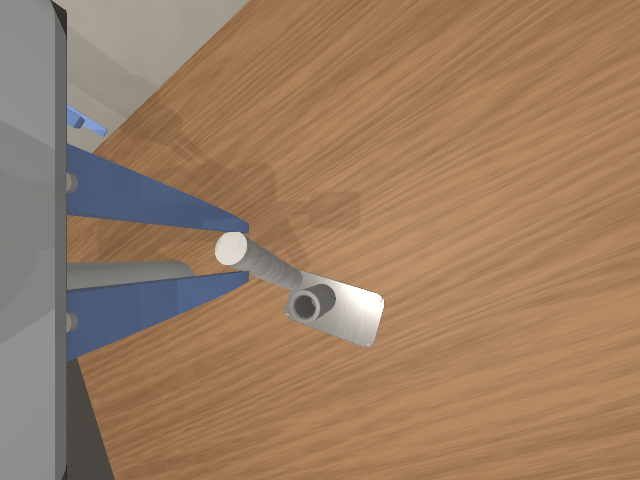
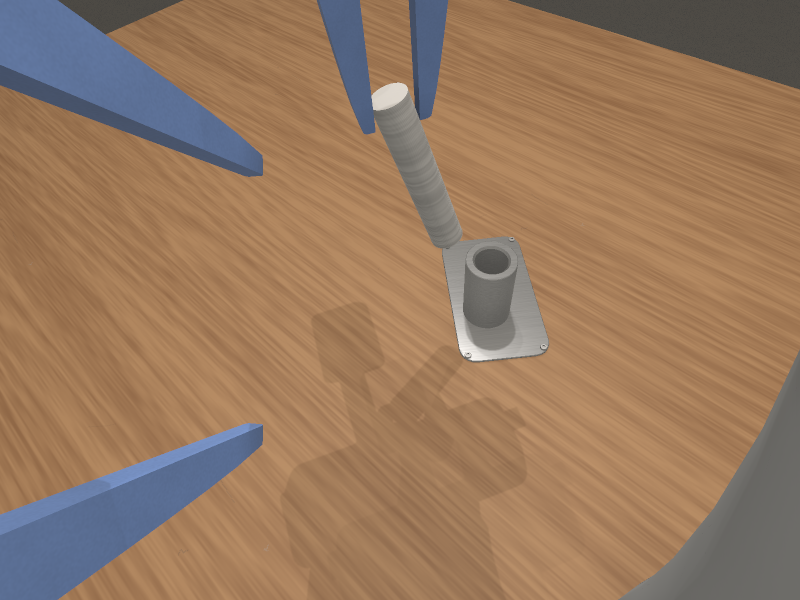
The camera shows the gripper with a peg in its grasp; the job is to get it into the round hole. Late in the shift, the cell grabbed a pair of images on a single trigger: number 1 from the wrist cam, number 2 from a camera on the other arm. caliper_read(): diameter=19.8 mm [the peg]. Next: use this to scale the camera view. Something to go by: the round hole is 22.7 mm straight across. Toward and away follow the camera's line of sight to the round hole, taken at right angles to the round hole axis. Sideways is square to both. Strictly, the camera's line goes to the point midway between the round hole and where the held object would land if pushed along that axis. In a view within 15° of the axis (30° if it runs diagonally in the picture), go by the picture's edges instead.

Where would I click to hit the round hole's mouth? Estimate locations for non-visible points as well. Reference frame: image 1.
[304, 307]
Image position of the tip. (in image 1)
[292, 279]
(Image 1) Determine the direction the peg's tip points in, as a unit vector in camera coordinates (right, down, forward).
[0.24, 0.27, 0.93]
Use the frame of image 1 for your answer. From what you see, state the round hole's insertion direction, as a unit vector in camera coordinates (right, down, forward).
[0.33, 0.00, 0.94]
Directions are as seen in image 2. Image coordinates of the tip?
[446, 235]
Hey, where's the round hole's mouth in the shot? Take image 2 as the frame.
[491, 259]
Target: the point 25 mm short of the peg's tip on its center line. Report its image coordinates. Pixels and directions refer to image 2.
[434, 207]
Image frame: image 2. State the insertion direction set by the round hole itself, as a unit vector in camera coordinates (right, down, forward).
[0.07, 0.60, 0.80]
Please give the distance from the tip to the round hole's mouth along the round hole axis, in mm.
33.8
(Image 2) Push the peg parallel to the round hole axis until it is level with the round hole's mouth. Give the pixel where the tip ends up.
[446, 271]
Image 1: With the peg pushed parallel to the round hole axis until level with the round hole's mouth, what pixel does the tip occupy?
[306, 276]
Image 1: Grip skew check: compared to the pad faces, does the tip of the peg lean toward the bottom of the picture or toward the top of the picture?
Down
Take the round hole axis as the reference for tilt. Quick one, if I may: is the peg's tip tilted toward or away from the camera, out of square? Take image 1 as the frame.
Away
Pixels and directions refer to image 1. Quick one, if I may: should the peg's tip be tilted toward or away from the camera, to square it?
Toward
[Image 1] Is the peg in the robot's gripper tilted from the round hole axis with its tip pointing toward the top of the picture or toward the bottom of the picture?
Down
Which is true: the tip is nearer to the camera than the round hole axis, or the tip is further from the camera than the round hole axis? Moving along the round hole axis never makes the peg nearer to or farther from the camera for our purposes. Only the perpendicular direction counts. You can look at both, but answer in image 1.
Nearer
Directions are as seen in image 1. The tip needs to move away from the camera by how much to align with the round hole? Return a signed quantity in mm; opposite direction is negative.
13.6
